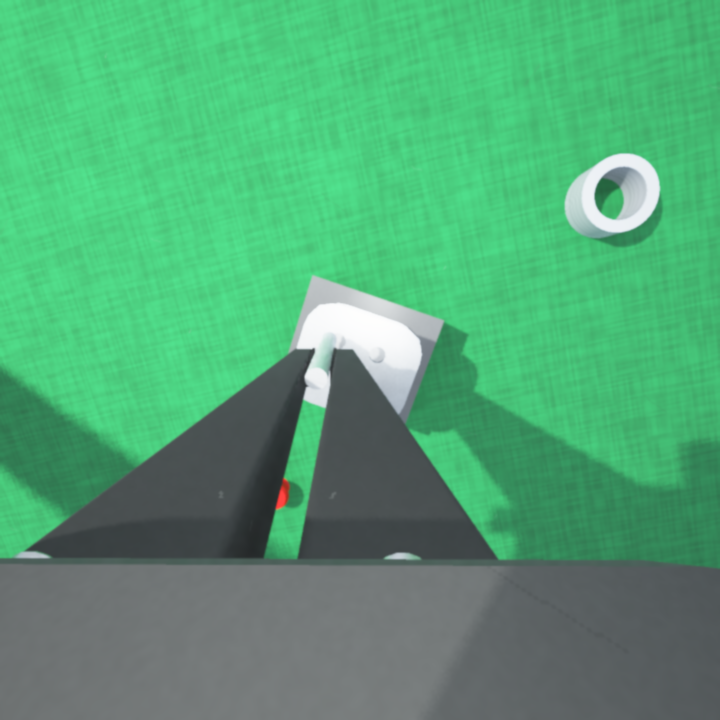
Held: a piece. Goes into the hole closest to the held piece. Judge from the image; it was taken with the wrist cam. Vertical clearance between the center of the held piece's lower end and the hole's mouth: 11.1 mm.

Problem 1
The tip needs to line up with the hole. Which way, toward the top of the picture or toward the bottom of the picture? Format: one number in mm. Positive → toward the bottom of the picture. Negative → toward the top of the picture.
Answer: +2.0
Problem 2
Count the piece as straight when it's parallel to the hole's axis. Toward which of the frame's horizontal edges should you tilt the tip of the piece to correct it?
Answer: Toward the bottom edge
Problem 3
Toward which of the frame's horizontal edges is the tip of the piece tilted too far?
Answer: Toward the top edge
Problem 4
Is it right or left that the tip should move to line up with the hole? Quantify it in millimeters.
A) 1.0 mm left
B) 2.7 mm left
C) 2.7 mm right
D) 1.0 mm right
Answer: C
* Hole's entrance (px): x=337, y=341
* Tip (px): x=329, y=339
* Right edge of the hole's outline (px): x=345, y=341
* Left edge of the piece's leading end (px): x=321, y=339
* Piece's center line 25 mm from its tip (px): x=324, y=352
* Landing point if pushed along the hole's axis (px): x=332, y=337
